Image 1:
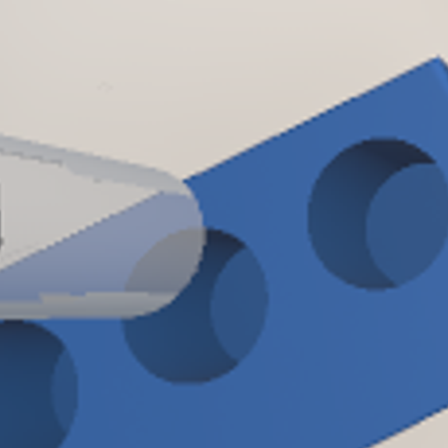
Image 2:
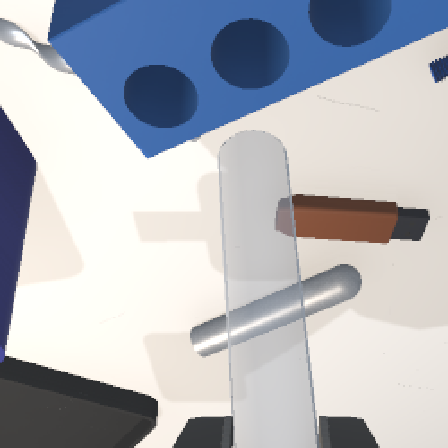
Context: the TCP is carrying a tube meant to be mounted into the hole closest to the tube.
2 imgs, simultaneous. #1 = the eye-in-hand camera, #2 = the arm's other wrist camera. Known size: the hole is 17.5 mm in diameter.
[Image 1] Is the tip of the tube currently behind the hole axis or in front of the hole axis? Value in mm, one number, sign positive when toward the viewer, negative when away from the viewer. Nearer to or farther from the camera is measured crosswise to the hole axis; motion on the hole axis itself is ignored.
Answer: -0.3
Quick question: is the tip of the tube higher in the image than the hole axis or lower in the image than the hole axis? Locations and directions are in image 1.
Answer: higher
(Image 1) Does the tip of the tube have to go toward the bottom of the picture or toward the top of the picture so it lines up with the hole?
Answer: down
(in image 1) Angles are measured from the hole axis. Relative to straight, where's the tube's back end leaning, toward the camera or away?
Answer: It's leaning away from the camera.
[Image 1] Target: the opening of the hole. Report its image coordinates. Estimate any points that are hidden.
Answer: (194, 304)
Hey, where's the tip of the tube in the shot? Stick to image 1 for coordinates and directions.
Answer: (138, 241)
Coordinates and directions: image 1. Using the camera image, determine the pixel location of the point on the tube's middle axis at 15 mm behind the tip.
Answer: (81, 235)
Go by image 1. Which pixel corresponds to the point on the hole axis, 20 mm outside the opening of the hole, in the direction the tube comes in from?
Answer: (142, 305)
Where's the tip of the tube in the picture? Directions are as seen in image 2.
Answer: (252, 155)
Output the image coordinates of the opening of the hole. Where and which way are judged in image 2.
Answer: (250, 55)
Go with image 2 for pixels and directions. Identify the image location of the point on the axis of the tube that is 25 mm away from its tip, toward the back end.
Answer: (259, 245)
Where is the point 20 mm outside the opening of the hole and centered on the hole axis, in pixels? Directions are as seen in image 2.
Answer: (250, 118)
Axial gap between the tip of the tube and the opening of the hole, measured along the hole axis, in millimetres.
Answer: 23.7 mm
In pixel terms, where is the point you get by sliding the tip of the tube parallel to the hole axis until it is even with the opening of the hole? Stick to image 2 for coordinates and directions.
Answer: (251, 80)
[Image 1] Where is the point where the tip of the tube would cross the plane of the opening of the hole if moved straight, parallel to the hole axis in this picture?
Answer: (199, 247)
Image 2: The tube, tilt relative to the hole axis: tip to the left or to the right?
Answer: left
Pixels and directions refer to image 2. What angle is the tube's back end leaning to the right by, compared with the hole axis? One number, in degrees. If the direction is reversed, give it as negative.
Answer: 3.1
